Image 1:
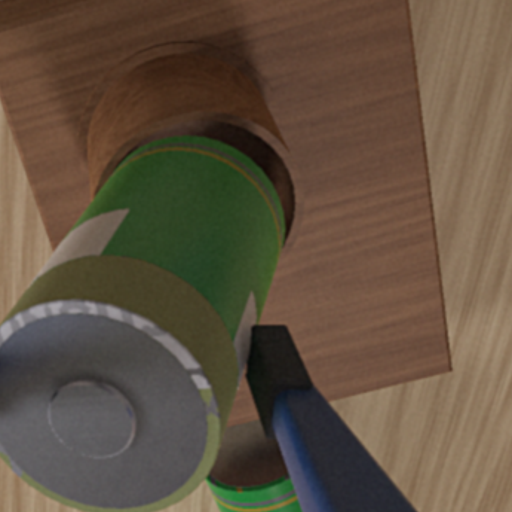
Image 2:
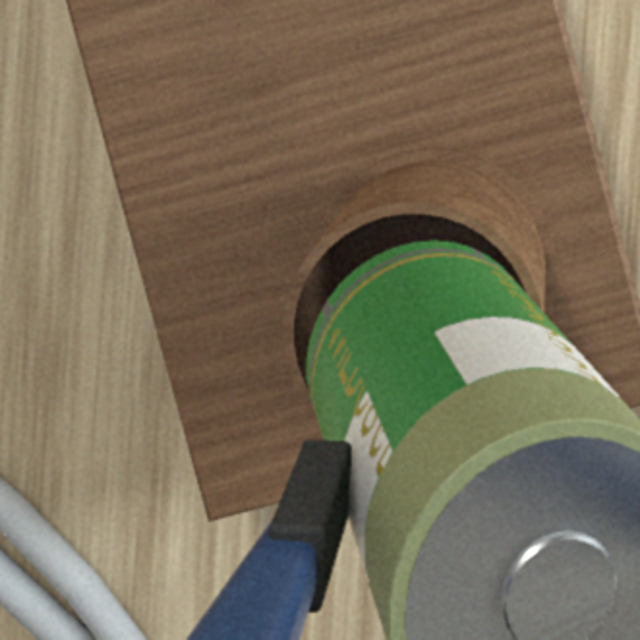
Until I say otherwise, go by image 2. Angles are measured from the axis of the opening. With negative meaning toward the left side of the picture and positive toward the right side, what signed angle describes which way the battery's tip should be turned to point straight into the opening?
+18°
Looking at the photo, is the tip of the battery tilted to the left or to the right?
To the left.
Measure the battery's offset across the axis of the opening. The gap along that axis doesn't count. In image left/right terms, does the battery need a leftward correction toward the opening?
Yes
